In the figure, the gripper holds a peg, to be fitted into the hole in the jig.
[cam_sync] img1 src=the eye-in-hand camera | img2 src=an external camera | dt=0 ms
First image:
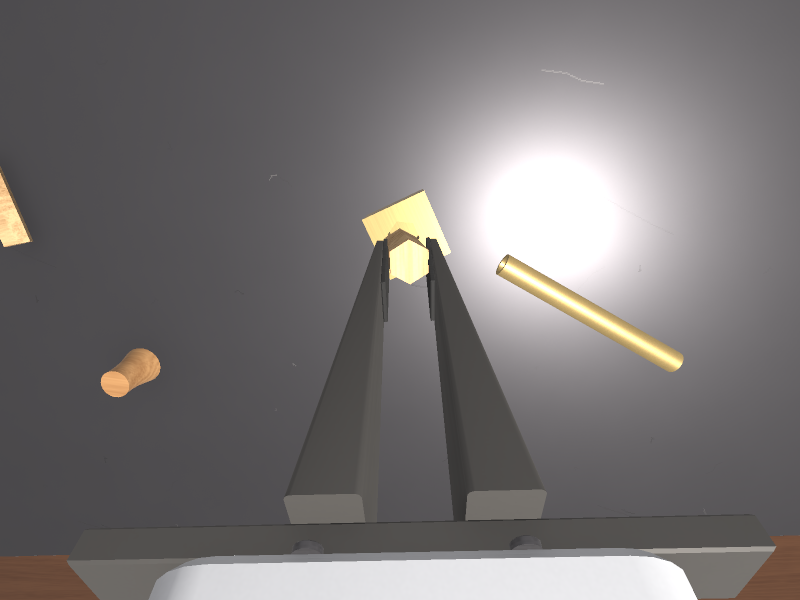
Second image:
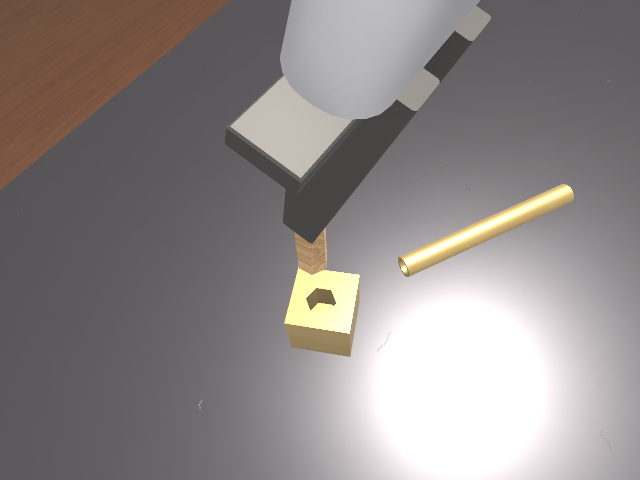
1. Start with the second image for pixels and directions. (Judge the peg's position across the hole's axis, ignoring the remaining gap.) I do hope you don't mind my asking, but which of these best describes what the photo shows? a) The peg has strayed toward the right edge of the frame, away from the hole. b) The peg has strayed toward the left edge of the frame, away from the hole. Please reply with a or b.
b

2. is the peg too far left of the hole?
yes

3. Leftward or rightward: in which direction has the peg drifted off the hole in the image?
Leftward

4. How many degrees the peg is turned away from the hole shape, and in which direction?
23° clockwise

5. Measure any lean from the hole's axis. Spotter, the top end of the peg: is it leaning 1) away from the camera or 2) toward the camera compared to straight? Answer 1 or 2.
1

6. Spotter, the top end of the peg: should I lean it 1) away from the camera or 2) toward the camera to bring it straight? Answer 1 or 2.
2
